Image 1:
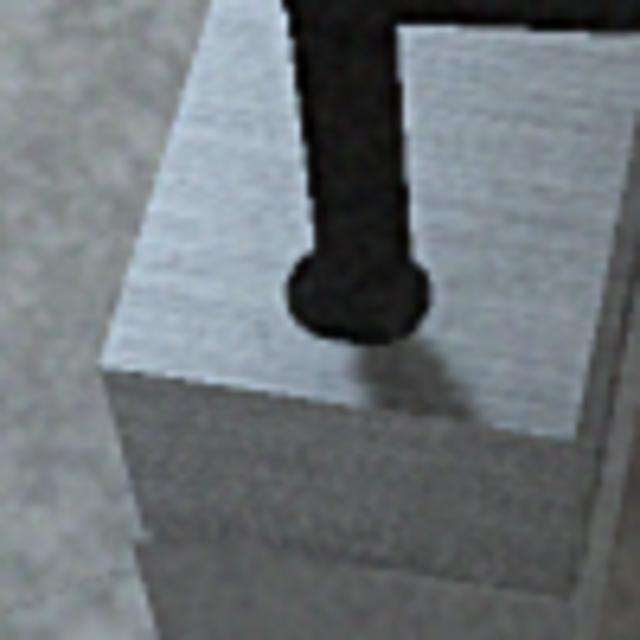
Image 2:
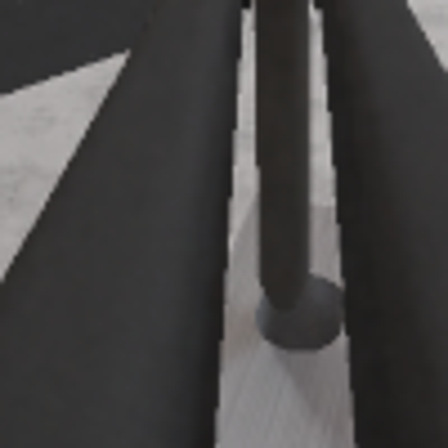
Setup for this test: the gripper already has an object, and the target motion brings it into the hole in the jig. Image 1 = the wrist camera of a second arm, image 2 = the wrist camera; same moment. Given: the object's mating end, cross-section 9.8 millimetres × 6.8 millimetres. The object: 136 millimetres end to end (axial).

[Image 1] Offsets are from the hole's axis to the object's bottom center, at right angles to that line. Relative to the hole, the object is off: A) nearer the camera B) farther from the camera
A
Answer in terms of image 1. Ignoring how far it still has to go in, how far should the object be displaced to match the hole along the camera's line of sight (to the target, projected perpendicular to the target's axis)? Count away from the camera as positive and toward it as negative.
+2.3 mm
